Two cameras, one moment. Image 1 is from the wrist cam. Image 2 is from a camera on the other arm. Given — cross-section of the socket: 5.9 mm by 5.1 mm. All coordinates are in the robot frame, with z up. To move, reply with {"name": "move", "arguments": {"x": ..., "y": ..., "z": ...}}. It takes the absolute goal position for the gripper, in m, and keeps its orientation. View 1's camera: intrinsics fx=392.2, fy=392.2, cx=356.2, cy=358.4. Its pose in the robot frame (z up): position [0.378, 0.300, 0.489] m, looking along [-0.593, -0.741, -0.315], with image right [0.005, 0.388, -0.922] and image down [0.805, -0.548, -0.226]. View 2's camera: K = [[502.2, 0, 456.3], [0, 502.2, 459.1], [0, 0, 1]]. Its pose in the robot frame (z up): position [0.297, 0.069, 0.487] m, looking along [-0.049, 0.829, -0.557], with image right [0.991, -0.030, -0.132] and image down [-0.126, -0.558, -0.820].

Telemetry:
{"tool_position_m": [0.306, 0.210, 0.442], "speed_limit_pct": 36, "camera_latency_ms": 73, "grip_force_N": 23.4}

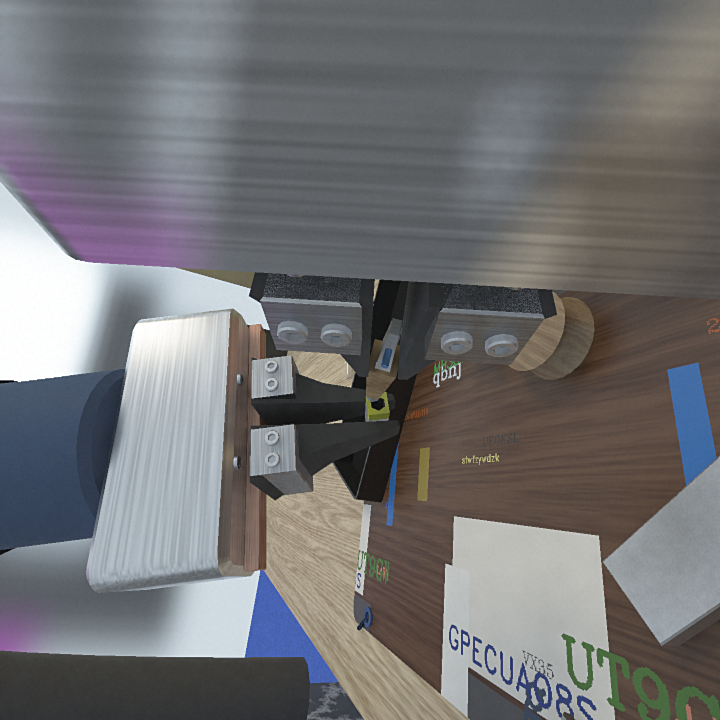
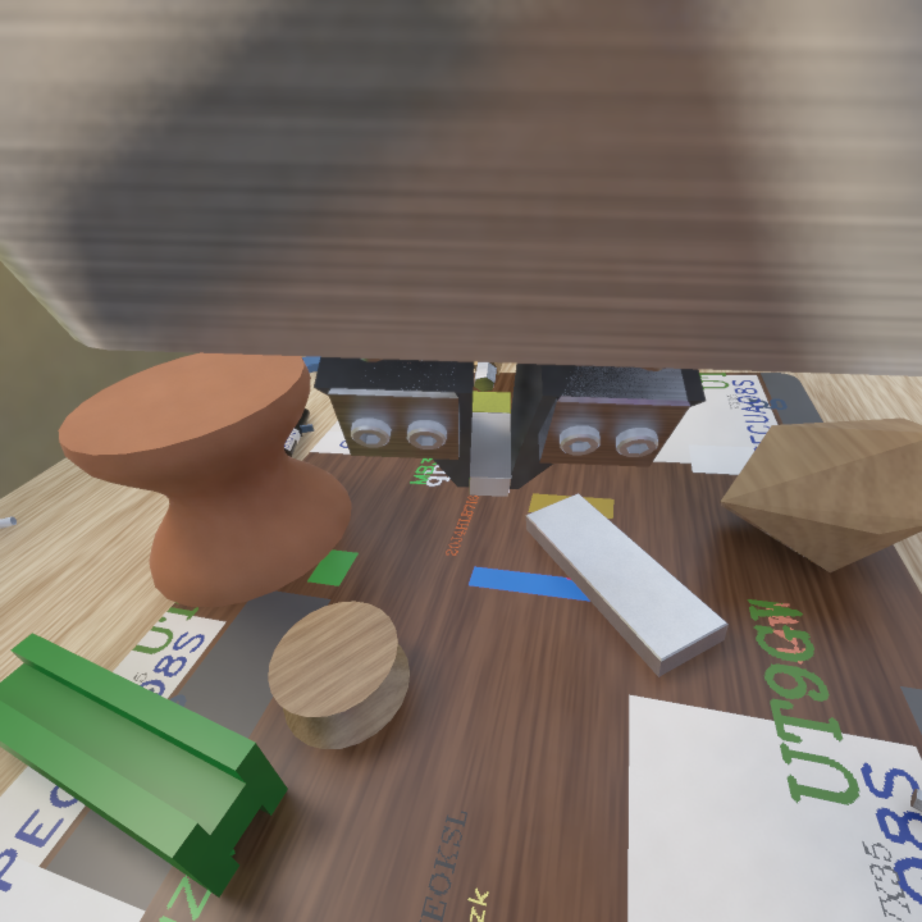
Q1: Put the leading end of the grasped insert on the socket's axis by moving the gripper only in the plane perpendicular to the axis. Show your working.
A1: Now at [0.306, 0.210, 0.442]
Move by [0.001, 0.001, -0.002]
x: 0.306 + 0.001 = 0.307
y: 0.210 + 0.001 = 0.211
z: 0.442 - 0.002 = 0.440
Final answer: {"name": "move", "arguments": {"x": 0.307, "y": 0.211, "z": 0.440}}
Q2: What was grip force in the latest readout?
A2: 23.4 N
